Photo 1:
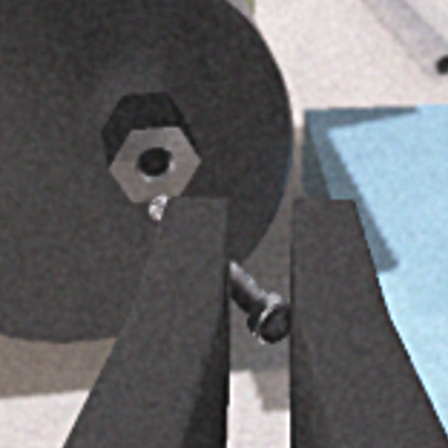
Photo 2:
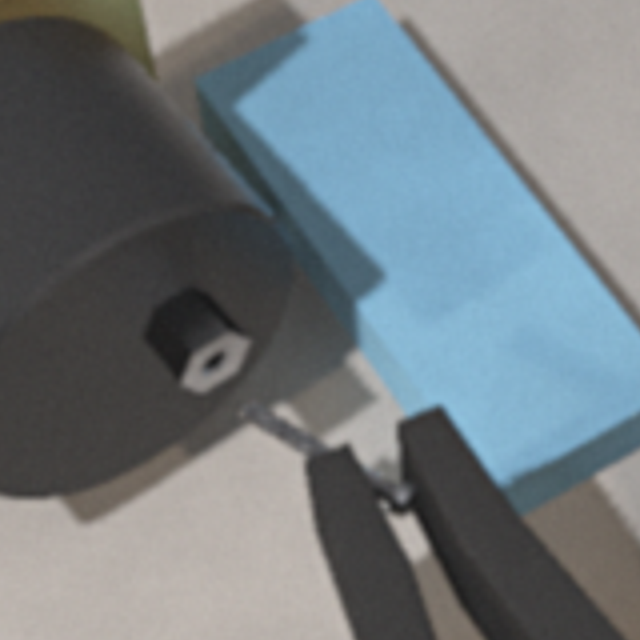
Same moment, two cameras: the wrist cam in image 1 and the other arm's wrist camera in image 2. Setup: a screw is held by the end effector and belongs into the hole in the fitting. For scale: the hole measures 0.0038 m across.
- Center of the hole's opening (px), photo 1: [155, 164]
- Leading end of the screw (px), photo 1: [159, 206]
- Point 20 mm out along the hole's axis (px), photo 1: [181, 257]
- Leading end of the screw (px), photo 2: [247, 409]
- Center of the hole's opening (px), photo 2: [216, 362]
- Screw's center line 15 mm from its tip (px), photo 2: [341, 464]
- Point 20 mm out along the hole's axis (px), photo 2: [304, 467]
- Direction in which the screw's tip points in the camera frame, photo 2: [-0.84, -0.49, 0.24]
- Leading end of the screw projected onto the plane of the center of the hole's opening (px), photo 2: [213, 368]
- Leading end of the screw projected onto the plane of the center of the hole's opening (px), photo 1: [150, 171]

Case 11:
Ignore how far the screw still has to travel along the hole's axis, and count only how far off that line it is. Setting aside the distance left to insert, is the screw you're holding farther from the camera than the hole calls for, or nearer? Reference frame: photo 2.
Farther

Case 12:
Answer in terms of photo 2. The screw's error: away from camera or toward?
Away from the camera.

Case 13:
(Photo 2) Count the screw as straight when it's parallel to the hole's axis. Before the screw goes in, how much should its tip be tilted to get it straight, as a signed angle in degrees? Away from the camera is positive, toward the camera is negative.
+5°

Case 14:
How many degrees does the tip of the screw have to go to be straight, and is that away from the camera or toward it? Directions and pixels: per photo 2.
5°, away from the camera

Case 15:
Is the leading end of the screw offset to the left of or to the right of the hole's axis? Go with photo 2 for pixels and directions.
Left

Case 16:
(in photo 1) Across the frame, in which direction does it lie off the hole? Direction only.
left
